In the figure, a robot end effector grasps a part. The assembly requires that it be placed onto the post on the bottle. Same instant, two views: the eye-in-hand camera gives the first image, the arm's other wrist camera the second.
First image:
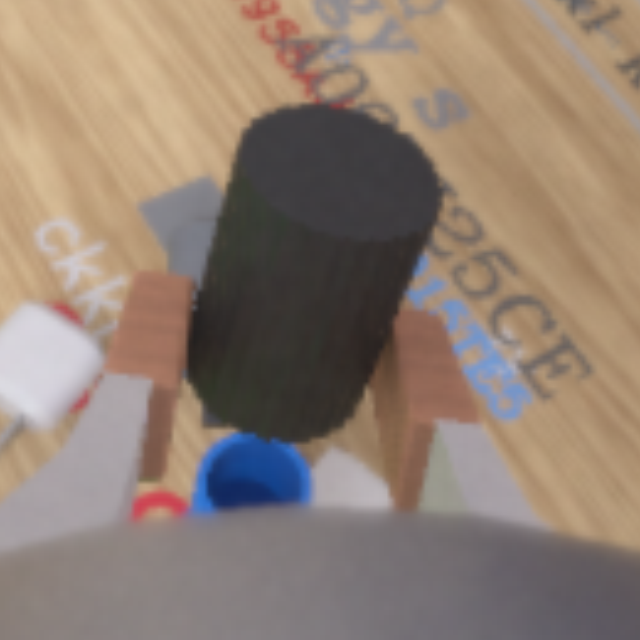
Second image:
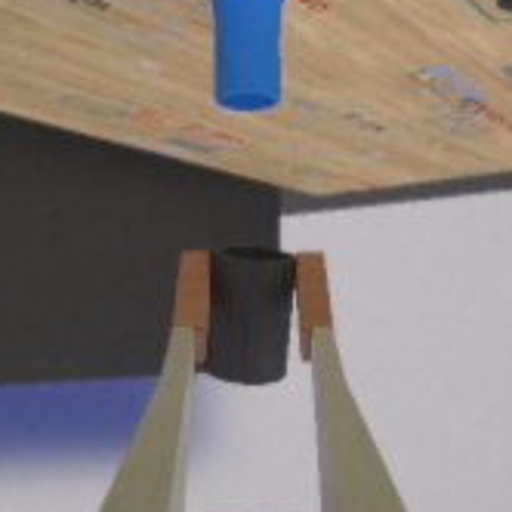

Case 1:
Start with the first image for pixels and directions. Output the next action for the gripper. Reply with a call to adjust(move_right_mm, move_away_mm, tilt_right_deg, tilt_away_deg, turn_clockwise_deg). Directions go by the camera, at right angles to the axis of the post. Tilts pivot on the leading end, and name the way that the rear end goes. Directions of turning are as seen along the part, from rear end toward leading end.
adjust(1.6, 1.0, -2, -18, 0)

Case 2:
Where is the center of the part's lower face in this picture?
(273, 369)

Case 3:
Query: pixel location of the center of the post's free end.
(254, 484)

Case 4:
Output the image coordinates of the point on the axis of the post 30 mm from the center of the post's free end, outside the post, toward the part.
(282, 391)

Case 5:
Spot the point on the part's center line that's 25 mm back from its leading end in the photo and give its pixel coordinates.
(332, 196)

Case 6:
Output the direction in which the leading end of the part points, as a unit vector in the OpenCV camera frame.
[-0.24, 0.75, 0.62]

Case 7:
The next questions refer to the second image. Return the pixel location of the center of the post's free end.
(247, 102)

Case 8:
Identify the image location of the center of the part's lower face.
(254, 253)

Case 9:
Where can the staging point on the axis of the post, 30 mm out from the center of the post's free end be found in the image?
(247, 226)

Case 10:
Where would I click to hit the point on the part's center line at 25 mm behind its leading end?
(245, 356)

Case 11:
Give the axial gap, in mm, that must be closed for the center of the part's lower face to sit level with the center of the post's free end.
36.6 mm

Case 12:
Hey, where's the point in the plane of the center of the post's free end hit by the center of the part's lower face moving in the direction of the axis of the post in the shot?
(254, 101)

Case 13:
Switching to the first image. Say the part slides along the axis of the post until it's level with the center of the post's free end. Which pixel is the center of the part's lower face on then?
(240, 488)
